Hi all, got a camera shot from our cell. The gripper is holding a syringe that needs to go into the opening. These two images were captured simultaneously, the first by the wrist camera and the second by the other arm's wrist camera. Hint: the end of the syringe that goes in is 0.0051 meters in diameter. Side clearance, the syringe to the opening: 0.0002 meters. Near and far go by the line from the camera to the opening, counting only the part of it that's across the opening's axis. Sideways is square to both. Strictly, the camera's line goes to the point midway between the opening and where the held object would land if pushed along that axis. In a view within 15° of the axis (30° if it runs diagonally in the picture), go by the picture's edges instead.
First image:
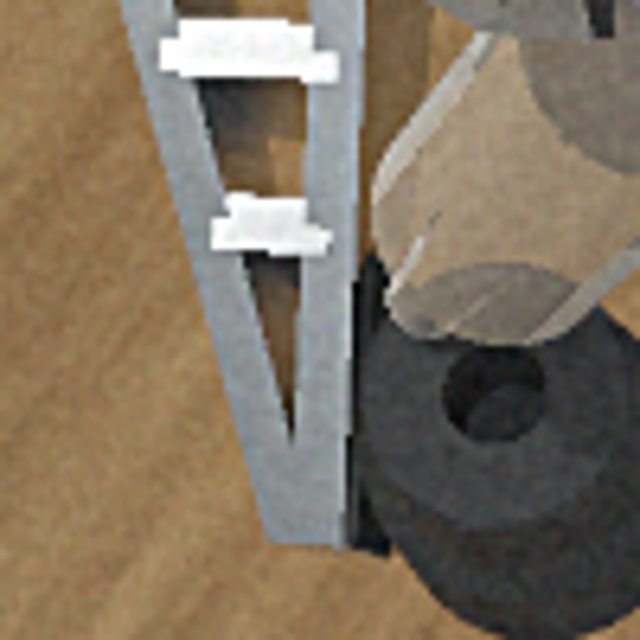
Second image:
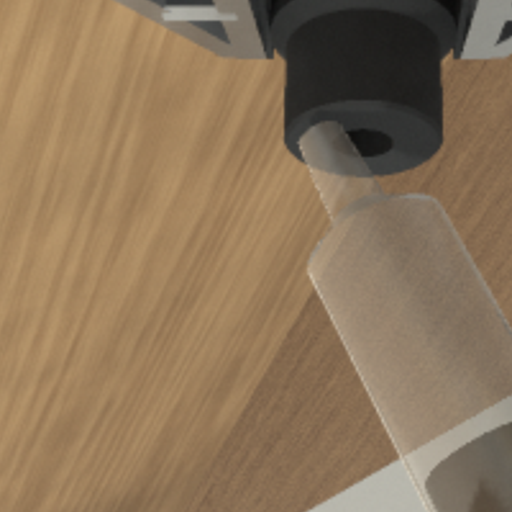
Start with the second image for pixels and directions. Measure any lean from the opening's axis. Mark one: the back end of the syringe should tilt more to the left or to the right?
left

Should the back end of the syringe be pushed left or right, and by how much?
Left, 25°

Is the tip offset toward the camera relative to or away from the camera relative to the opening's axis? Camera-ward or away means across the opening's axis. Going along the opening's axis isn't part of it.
toward

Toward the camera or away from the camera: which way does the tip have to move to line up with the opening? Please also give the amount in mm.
away, 4.2 mm

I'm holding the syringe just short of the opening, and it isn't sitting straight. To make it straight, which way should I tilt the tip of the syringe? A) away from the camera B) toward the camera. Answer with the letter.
B

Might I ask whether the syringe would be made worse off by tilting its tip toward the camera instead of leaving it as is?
No
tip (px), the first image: [425, 301]
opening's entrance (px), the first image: [495, 393]
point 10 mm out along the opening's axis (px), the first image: [468, 340]
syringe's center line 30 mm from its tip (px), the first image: [627, 75]
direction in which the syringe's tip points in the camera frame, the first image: [-0.38, 0.27, 0.89]
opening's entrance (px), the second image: [363, 143]
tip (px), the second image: [320, 136]
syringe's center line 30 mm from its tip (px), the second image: [477, 433]
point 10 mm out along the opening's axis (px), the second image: [363, 246]
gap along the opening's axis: 1.5 mm
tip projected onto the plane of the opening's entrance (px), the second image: [320, 120]
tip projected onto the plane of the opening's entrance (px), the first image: [430, 310]

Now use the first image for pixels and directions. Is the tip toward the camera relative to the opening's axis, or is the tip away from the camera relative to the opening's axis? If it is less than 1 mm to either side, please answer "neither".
away

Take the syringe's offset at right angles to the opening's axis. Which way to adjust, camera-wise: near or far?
Near.
